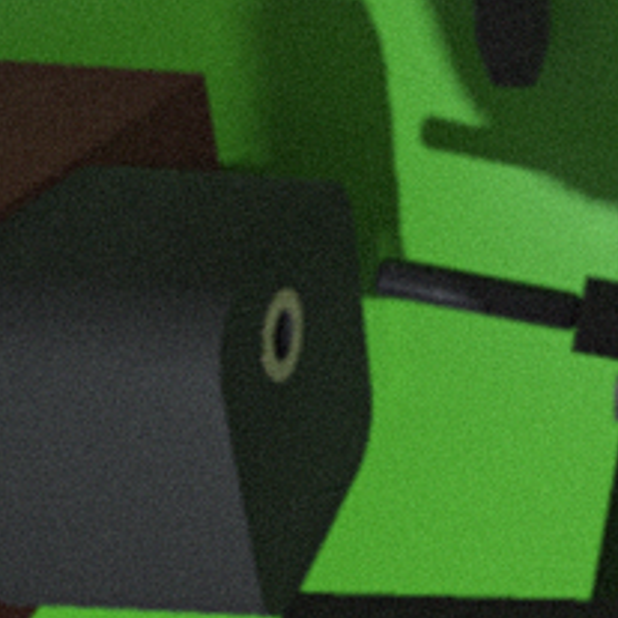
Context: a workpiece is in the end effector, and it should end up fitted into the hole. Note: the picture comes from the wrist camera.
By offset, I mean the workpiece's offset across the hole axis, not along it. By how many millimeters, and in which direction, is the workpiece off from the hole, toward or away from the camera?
20 mm away from the camera

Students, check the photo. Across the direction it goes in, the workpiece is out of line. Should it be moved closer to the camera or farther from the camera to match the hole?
Closer

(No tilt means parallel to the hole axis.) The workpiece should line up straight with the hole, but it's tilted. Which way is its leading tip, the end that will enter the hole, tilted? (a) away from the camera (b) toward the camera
b

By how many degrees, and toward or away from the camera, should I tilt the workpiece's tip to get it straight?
5 degrees, away from the camera.

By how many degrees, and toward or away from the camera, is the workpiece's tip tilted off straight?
5 degrees, toward the camera.

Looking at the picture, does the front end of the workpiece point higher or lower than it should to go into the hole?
higher

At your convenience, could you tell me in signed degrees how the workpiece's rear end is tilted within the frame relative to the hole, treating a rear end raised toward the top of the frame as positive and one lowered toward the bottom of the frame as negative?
-8°

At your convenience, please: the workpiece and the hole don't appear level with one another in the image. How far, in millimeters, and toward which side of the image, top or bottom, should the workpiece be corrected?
Toward the bottom, 9 mm

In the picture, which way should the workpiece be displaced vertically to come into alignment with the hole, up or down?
Down

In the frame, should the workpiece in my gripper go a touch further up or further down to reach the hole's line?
down
